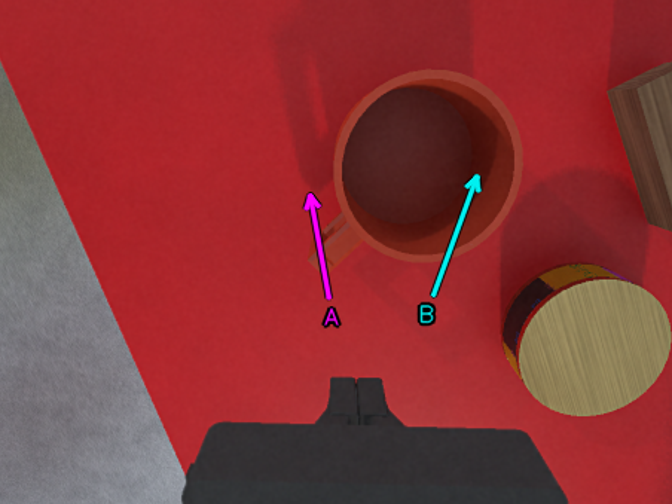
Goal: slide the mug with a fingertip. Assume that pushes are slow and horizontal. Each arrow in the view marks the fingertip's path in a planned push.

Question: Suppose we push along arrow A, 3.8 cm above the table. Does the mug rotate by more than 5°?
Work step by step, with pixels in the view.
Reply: The push goes from (328, 297) to (310, 195).
In the view, it goes mostly up.
The center of mass is at (404, 170).
The push's line passes left of the center of mass.
Pushing up, left of the center of mass, turns it clockwise.
Answer: Yes
